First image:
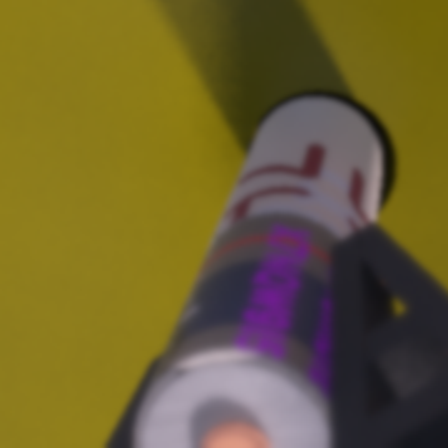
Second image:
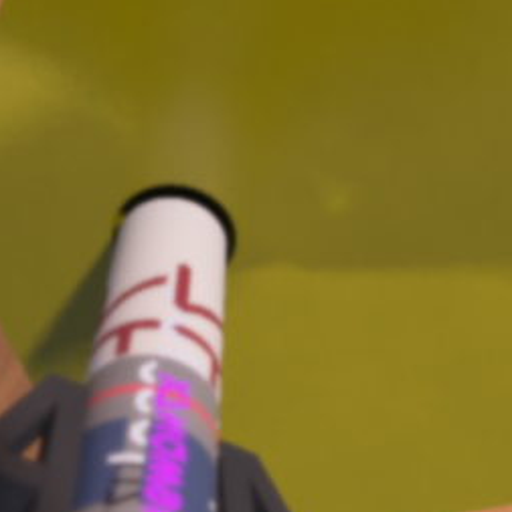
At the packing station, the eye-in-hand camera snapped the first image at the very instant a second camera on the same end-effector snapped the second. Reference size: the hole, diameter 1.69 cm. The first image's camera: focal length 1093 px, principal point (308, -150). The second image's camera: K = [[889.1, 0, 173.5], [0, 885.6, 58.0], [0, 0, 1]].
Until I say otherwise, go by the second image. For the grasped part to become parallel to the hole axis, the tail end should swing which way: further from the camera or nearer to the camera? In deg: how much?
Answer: 0°
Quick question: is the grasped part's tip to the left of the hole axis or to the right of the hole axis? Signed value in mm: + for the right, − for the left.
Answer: 0
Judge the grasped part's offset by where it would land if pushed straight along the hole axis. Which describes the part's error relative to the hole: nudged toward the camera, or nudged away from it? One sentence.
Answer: It's nudged away from the camera.
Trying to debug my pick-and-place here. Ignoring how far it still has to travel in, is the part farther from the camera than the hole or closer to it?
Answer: Farther
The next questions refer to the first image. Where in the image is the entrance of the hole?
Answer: (321, 163)
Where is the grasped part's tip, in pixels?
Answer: (317, 158)
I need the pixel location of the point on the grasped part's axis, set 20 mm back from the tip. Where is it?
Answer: (294, 242)
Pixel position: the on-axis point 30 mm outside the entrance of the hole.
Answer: (286, 302)
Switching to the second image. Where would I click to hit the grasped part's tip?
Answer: (171, 242)
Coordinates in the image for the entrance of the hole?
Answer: (173, 237)
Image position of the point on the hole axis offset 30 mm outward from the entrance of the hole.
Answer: (150, 407)
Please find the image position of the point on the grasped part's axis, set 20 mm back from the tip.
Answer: (158, 346)
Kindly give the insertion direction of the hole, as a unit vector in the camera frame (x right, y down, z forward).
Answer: [0.08, -0.40, 0.91]
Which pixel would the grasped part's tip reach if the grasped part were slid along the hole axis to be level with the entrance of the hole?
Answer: (171, 241)
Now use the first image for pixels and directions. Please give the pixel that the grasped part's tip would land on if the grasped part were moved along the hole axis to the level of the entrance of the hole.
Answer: (317, 158)
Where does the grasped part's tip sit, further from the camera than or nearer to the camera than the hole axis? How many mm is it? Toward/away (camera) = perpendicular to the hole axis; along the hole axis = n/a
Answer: 0 mm
